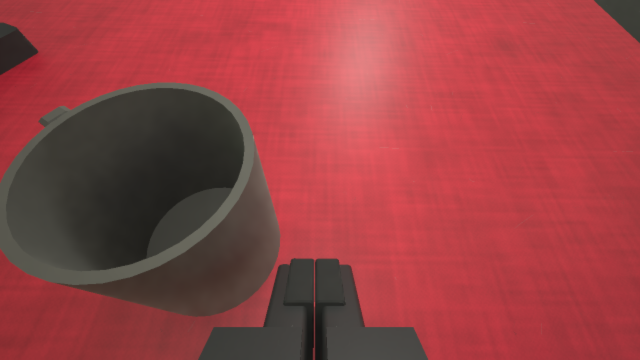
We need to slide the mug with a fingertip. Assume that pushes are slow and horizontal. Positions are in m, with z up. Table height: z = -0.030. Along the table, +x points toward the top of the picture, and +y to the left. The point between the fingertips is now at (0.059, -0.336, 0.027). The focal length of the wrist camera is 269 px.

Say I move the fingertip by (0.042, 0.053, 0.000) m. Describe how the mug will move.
It slides, and turns counterclockwise by about 15° (seen from above).
